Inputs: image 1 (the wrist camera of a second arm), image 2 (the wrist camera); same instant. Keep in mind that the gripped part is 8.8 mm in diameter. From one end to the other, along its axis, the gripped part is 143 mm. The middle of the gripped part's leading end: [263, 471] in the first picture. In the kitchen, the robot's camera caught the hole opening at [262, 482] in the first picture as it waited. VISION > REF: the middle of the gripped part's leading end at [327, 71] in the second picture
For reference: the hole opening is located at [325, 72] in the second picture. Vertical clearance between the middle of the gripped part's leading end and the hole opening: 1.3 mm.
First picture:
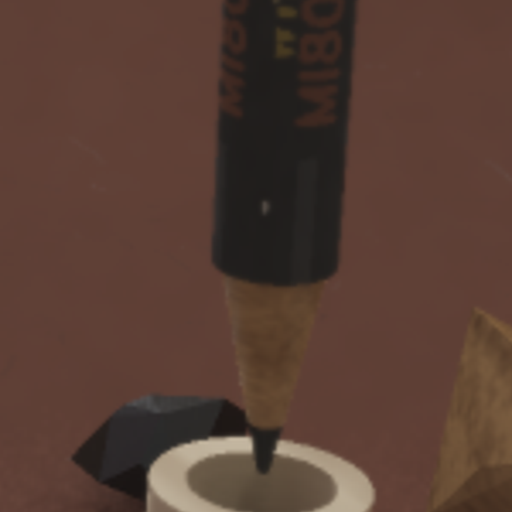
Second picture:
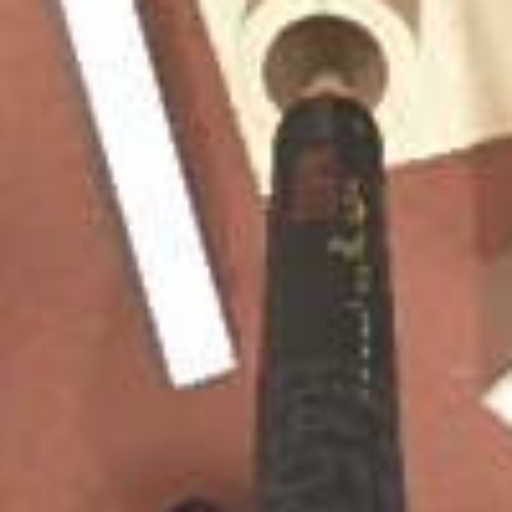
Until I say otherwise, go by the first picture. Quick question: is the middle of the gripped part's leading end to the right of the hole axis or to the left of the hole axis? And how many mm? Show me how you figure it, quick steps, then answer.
Leading end at [263, 471], hole at [262, 482]
Gap along the axis ≈ 1.3 mm
Pushed straight in, it lands at [261, 486]
Its miss has a component of 0.4 px left
Scale that way ≈ 13.87 px/mm
Offset = 0.4 / 13.87 = 0.0 mm
Answer: 0.0 mm

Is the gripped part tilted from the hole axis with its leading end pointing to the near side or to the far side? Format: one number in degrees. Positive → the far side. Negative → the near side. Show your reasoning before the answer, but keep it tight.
If it were straight, the gripped part would be seen about 66° from end-on
It's seen about 63° from end-on
Its tail end leans 66 - 63 = 3° to the near side, so its leading end points to the far side
Answer: 3

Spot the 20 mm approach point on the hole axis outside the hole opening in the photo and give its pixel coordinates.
[289, 221]

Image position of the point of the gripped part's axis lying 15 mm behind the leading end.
[274, 278]

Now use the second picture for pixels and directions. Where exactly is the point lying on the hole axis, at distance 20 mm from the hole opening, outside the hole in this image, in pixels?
[311, 170]

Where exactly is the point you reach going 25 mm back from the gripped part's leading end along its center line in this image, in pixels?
[327, 190]

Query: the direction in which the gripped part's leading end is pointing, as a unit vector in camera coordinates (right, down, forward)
[0.00, -0.28, 0.96]

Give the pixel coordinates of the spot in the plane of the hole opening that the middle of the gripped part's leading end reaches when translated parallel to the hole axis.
[328, 65]

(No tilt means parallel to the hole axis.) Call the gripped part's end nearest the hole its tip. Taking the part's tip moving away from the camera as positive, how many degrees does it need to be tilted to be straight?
-2°
